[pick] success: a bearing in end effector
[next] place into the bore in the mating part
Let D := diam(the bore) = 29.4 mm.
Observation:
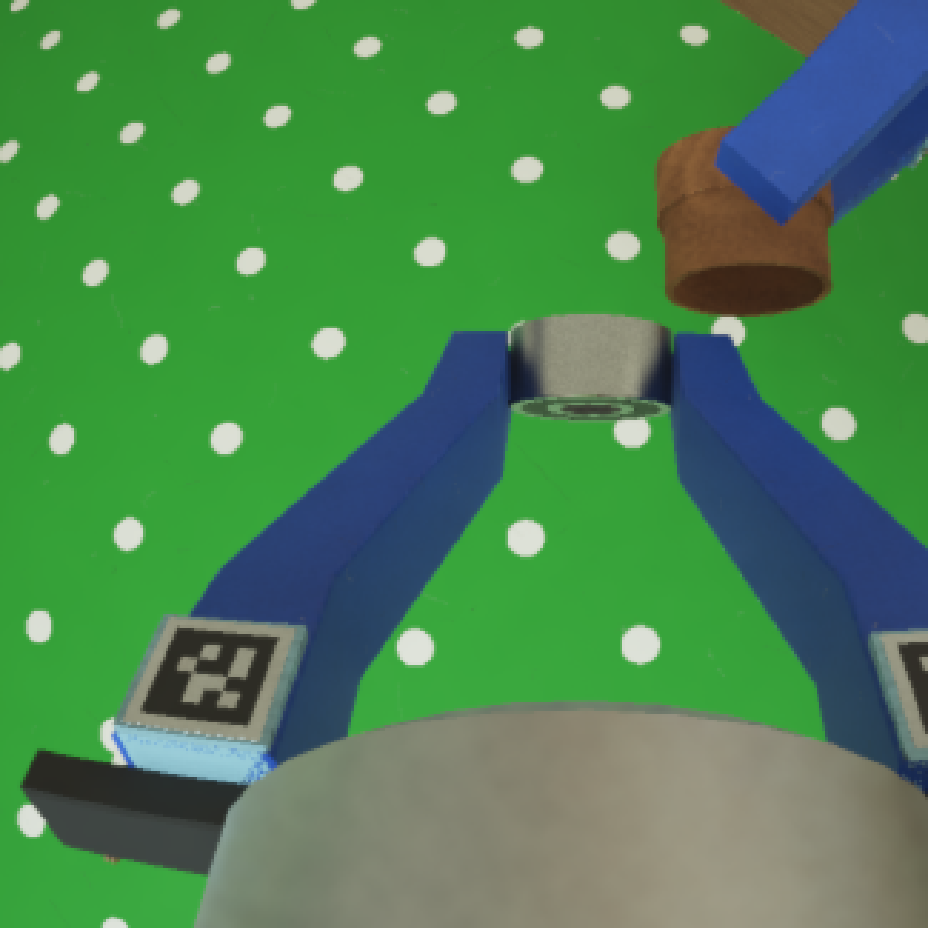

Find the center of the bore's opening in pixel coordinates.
[748, 291]
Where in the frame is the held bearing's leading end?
[591, 335]
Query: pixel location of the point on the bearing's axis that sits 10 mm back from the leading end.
[591, 390]
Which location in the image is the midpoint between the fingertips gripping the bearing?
[591, 373]
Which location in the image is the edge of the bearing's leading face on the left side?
[512, 336]
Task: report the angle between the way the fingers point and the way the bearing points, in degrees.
48°
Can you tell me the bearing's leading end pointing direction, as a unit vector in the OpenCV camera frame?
[0.01, -0.98, 0.19]
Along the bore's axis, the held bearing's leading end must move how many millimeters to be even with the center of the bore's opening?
12.0 mm
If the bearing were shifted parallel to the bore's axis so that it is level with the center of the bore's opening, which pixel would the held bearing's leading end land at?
[592, 271]
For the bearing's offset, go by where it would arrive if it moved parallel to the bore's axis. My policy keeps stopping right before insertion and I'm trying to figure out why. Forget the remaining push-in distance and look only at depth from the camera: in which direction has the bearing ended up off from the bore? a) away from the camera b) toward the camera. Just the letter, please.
b
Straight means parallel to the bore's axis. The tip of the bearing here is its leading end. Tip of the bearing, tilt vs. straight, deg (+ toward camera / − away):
3°
